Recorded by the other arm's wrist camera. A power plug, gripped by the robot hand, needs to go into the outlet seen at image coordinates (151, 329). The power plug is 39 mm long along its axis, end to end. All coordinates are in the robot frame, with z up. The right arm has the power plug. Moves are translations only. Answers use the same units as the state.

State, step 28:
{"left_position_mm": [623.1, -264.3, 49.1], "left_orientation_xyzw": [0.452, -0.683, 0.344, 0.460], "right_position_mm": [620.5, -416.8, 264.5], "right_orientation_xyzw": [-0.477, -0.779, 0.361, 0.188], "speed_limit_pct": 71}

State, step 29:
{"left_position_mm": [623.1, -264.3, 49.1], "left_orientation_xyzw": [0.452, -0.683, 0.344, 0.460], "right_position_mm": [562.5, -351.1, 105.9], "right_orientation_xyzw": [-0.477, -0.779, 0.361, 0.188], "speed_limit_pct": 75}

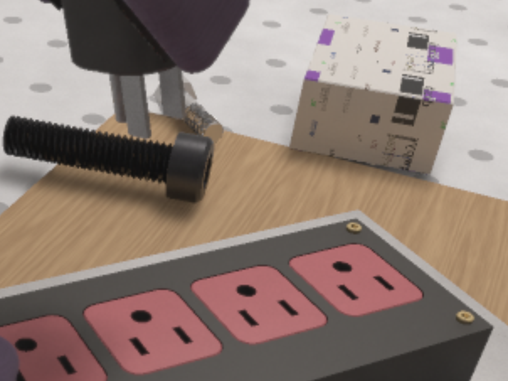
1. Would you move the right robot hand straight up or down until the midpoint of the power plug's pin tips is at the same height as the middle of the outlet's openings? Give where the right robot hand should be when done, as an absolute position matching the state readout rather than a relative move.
[562.5, -351.1, 61.2]
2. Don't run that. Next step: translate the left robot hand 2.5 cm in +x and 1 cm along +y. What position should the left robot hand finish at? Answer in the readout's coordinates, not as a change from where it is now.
[648.1, -254.3, 49.1]
